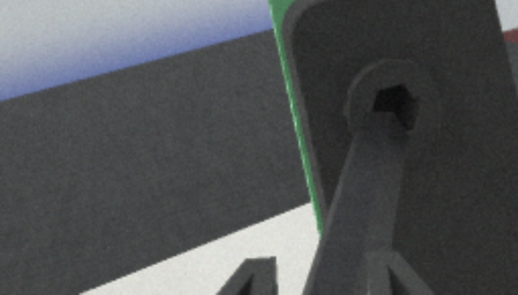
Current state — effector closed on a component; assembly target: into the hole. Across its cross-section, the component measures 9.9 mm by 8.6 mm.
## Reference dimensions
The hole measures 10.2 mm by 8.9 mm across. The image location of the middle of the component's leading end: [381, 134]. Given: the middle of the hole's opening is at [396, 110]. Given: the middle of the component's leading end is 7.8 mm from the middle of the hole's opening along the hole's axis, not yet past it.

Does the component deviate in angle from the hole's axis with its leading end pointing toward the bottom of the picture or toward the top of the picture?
up
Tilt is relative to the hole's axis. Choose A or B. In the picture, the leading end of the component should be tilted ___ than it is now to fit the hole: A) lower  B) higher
A
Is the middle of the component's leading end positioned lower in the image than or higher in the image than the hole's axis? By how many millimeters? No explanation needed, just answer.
2.5 mm lower
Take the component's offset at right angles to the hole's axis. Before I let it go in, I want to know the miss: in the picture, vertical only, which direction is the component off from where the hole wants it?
Down
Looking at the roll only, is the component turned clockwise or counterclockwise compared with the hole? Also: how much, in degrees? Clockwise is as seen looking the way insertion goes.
10 degrees clockwise
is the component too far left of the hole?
yes
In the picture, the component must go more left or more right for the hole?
More right
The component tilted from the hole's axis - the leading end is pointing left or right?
right
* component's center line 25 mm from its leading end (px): [368, 187]
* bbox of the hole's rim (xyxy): [371, 85, 420, 136]
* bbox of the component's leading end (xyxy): [359, 113, 403, 154]
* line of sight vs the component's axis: 19 degrees
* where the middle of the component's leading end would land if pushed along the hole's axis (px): [372, 125]
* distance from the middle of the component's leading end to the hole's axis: 5.3 mm
